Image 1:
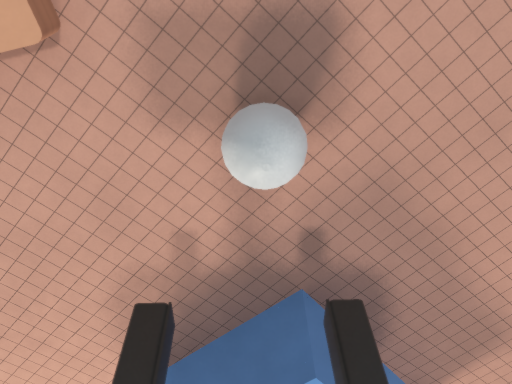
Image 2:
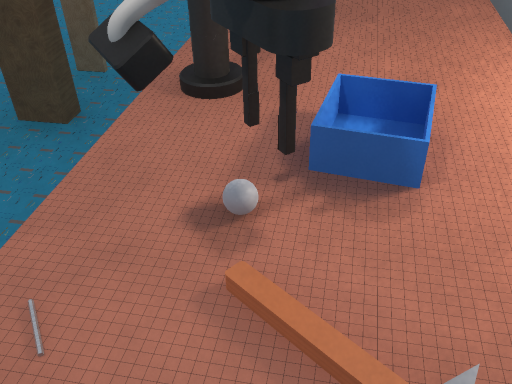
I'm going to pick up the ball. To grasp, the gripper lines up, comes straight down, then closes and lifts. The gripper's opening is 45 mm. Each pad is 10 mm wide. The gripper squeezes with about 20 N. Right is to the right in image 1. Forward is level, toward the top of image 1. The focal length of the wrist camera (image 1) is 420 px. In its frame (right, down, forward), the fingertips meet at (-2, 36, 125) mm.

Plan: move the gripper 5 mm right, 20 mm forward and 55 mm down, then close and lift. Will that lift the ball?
Yes
